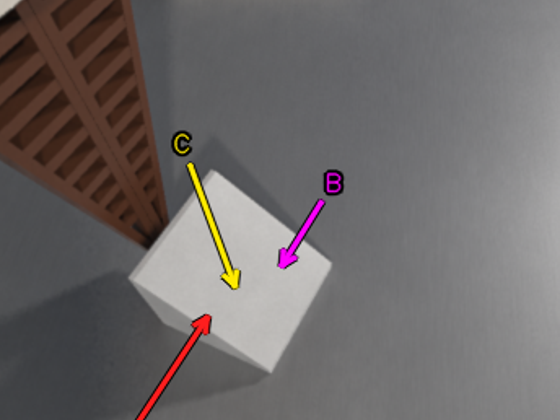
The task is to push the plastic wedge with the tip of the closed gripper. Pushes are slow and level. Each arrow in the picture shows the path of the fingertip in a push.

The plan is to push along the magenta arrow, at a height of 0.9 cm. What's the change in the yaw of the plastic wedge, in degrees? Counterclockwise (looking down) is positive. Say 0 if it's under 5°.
-18
